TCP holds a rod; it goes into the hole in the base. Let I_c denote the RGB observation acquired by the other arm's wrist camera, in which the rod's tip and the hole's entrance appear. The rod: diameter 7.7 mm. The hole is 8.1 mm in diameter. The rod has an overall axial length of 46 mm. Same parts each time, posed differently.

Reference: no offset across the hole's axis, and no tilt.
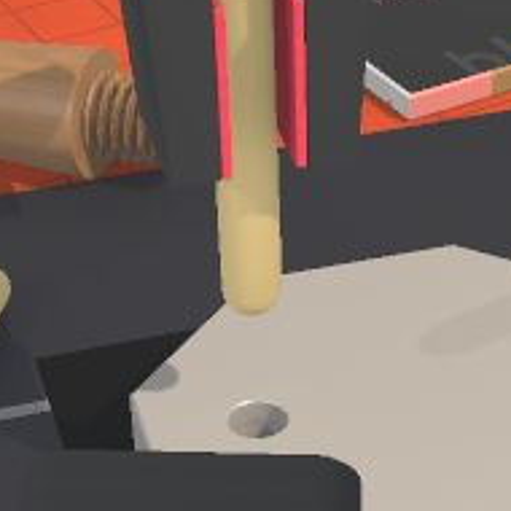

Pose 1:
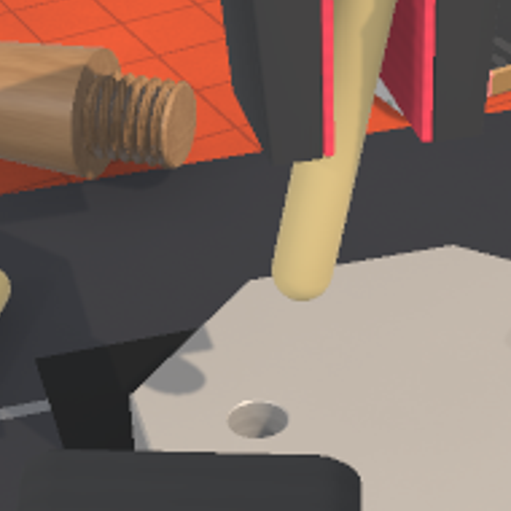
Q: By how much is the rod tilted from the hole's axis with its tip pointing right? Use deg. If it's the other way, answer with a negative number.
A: -12
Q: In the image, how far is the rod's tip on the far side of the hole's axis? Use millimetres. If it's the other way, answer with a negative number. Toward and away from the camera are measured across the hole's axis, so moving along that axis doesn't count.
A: -3.2
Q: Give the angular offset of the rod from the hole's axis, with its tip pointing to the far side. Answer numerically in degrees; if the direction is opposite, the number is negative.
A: -3
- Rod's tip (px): (296, 296)
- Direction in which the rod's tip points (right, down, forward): [-0.19, 0.81, 0.56]

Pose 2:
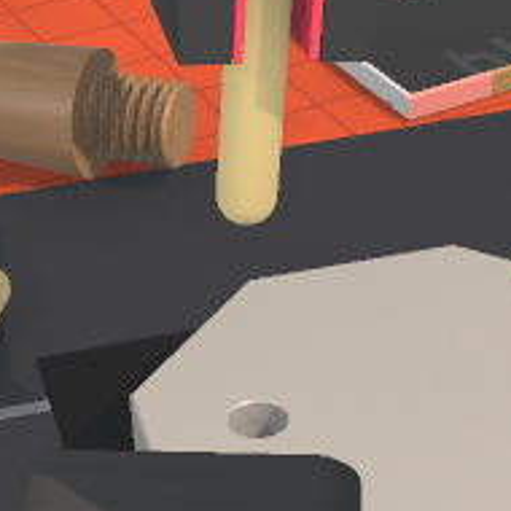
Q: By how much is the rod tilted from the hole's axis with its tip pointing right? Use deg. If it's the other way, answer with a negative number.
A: -6
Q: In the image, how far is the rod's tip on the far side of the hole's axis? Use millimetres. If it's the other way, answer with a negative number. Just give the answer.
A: 3.5
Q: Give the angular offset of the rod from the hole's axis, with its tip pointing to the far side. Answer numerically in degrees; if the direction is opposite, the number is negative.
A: -4
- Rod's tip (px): (244, 221)
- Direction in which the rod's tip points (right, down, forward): [-0.07, 0.82, 0.56]
